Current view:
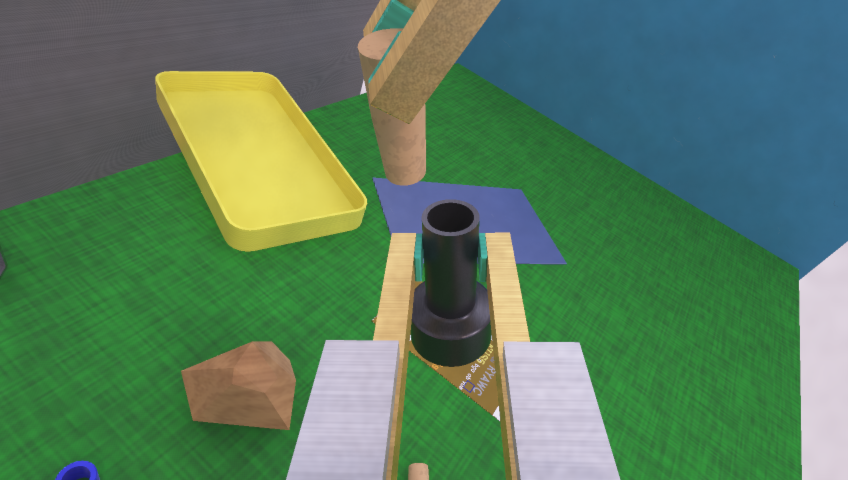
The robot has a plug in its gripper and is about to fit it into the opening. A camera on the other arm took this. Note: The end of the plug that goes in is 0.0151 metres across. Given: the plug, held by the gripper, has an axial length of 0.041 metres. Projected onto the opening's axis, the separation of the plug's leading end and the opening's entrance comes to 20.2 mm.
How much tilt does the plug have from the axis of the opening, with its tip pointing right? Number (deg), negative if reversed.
2
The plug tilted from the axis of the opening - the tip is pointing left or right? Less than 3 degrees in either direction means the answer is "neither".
neither
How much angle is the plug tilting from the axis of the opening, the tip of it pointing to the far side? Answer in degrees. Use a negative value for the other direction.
7
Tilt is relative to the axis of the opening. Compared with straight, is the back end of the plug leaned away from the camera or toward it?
Toward the camera
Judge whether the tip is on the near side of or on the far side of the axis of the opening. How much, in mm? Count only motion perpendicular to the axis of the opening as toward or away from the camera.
Near side, 2 mm
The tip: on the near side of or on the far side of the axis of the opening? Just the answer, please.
Near side
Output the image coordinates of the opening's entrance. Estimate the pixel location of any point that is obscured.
(450, 216)
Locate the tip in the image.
(405, 171)
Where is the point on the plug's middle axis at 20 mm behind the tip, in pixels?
(398, 117)
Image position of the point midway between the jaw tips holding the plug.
(384, 74)
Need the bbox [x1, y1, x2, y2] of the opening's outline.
[427, 202, 473, 232]
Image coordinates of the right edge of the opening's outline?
(473, 216)
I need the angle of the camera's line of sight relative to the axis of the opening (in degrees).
51 degrees
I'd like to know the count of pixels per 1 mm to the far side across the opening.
1.9
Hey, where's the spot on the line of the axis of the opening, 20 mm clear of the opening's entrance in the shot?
(450, 167)
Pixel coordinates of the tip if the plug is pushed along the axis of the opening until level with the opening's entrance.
(409, 221)
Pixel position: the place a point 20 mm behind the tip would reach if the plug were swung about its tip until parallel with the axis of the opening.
(401, 112)
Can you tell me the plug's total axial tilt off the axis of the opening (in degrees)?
7 degrees
